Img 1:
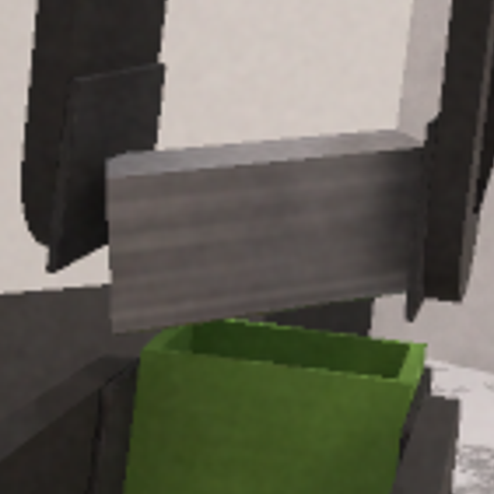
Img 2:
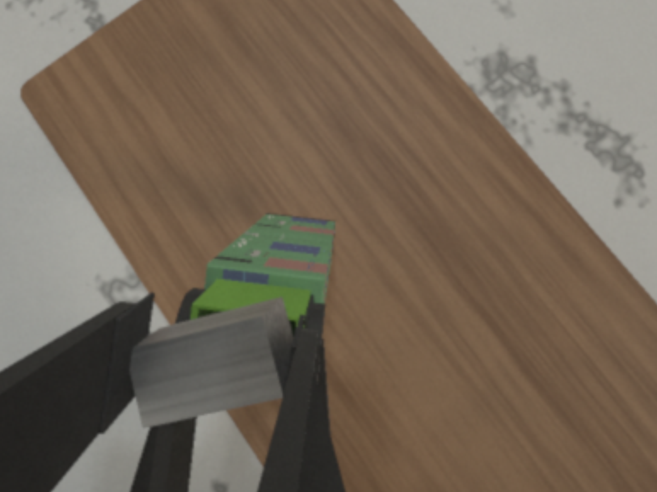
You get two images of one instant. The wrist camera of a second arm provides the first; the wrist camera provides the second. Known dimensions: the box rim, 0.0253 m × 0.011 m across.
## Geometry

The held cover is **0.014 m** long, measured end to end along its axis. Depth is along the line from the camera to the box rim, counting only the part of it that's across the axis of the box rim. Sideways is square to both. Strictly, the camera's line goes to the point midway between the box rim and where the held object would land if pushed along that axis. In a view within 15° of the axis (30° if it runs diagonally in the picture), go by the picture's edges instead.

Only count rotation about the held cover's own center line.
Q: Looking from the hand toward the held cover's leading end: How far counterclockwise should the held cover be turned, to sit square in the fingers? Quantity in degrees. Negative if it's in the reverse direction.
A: -24
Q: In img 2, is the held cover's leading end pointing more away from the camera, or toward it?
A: away
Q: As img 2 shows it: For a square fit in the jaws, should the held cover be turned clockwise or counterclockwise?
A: clockwise
